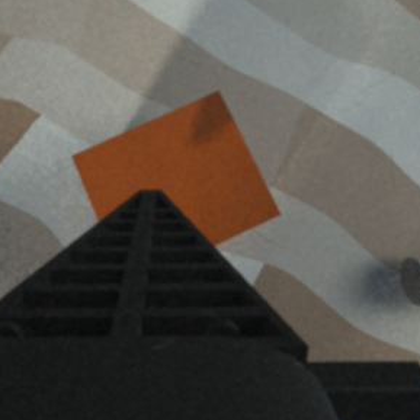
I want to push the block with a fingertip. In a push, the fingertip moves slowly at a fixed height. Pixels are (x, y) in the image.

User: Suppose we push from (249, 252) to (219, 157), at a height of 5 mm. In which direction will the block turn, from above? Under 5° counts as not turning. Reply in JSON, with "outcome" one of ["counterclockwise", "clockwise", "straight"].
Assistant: {"outcome": "counterclockwise"}
